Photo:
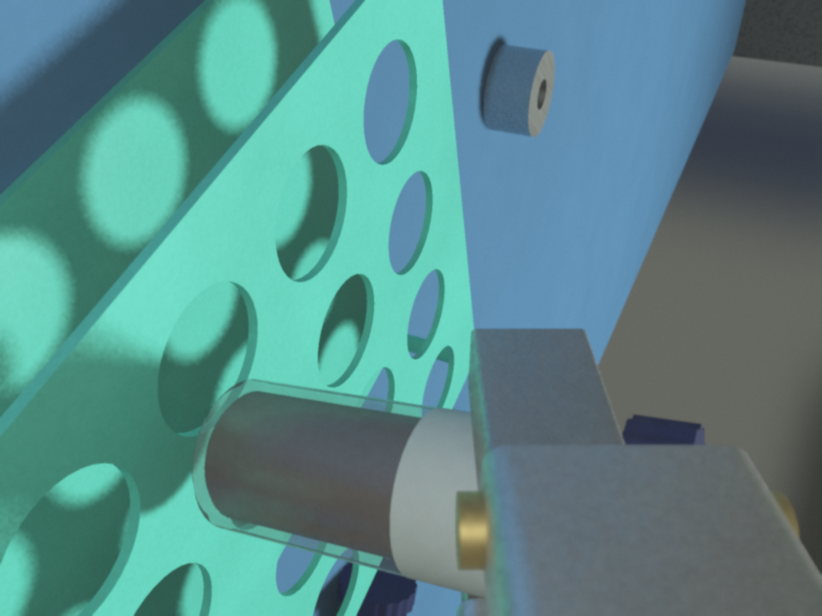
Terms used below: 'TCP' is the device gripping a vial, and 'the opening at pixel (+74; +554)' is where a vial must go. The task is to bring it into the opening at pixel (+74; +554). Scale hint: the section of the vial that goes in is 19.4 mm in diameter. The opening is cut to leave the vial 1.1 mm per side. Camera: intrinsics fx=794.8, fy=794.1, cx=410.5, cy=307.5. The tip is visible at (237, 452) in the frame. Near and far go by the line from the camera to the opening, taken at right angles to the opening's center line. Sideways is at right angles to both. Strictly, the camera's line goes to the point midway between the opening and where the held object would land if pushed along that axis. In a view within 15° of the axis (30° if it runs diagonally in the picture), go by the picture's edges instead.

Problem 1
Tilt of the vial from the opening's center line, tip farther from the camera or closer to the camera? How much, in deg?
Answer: 8.5° farther
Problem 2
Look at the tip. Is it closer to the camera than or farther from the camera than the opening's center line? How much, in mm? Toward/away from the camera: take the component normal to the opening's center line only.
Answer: 11 mm farther
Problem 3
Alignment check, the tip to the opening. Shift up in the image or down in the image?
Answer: down
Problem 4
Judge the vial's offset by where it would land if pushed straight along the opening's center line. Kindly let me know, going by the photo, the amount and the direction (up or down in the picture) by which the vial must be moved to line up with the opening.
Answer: Down, 18 mm
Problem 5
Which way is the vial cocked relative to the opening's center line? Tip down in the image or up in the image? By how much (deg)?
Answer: 5.7° down
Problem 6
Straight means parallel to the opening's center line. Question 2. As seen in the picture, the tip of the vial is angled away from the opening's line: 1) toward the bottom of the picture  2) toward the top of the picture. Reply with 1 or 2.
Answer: 1
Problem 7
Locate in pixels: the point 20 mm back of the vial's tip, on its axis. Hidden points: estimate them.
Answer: (372, 479)
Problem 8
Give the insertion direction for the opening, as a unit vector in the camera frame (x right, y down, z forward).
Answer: [-0.91, -0.24, 0.34]
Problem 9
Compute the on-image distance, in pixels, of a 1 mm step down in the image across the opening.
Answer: 9.6
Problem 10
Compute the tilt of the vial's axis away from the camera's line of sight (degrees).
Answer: 53.7
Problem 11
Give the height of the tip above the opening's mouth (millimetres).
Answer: 8
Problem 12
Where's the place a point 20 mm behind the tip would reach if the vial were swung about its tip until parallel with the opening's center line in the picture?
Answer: (374, 501)
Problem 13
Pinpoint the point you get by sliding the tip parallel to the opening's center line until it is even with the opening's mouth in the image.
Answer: (189, 434)
